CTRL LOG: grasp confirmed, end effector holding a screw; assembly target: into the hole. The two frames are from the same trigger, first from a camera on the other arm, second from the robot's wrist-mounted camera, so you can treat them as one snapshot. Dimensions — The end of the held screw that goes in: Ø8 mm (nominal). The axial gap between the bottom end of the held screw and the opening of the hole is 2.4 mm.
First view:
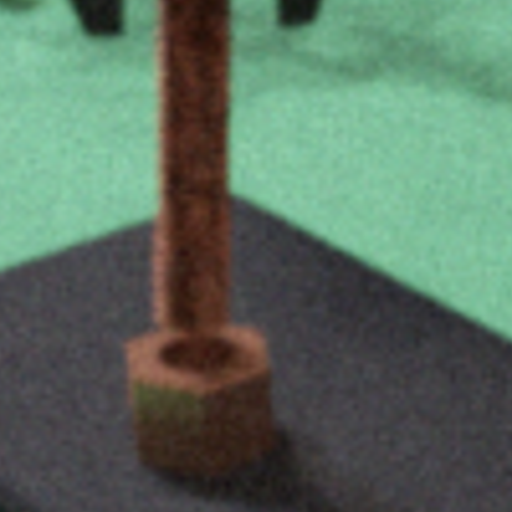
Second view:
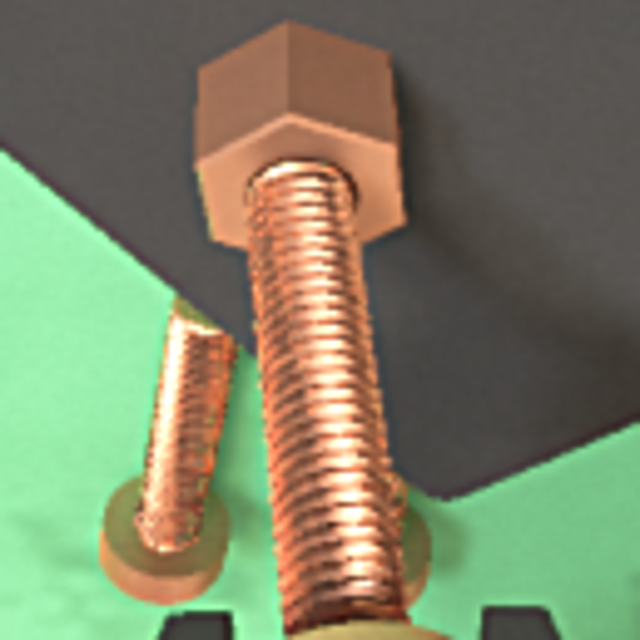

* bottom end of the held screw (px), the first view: [193, 321]
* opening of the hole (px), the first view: [197, 353]
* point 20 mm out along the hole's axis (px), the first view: [184, 182]
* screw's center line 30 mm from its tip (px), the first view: [194, 60]
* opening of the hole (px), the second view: [301, 197]
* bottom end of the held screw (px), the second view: [297, 196]
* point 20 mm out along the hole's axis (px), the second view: [305, 410]
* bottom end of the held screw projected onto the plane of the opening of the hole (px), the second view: [297, 172]
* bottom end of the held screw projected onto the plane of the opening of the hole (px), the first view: [194, 341]
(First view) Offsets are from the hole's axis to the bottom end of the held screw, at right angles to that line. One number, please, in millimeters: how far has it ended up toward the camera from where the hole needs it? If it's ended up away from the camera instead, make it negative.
-3 mm
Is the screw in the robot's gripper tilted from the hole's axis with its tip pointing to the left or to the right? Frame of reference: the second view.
left
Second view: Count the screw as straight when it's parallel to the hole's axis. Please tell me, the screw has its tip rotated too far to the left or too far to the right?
Too far to the left.
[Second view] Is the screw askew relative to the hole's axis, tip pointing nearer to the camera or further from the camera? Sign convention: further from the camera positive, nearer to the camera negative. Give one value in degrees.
0
